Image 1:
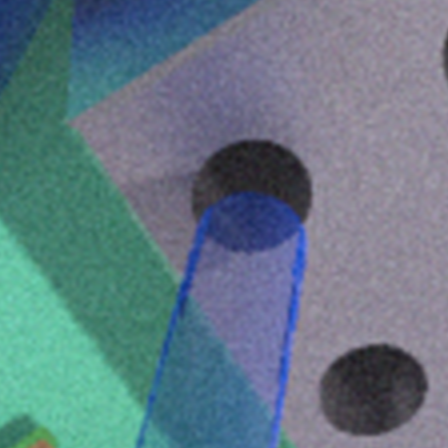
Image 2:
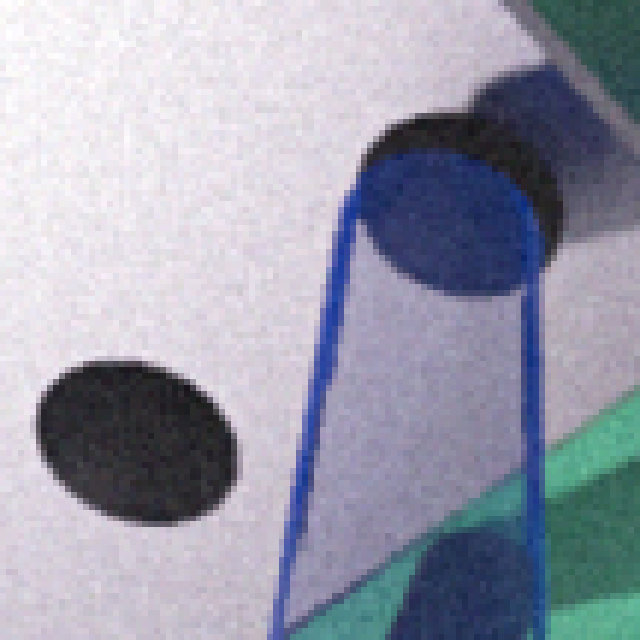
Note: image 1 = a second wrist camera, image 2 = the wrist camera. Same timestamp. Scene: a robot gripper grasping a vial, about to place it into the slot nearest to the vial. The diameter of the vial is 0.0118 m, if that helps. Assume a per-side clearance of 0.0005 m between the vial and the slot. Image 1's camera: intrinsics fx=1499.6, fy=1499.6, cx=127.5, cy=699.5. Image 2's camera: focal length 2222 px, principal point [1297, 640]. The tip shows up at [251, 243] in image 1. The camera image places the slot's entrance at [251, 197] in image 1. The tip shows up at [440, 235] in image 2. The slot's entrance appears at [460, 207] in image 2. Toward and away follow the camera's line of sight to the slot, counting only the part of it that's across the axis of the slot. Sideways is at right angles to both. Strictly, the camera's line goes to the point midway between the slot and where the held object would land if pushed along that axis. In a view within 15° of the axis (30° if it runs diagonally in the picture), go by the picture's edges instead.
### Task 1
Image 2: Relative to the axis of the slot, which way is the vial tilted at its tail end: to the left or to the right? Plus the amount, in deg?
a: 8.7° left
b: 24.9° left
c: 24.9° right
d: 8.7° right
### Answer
d

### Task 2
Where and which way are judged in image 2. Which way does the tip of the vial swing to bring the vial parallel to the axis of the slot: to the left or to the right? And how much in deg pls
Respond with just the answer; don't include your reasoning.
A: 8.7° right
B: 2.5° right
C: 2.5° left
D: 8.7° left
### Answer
A

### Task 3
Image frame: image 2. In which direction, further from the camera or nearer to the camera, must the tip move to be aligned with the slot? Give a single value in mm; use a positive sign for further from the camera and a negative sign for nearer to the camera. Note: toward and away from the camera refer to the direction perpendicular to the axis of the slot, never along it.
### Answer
1

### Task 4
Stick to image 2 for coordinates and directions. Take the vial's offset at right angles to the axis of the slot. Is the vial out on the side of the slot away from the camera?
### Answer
No
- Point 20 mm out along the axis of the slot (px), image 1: [263, 298]
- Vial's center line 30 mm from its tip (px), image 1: [216, 402]
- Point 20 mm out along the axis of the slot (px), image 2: [390, 344]
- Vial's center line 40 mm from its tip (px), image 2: [414, 590]
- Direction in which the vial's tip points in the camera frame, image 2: [-0.27, -0.56, 0.78]
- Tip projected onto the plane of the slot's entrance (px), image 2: [463, 189]
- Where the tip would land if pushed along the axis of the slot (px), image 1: [247, 207]
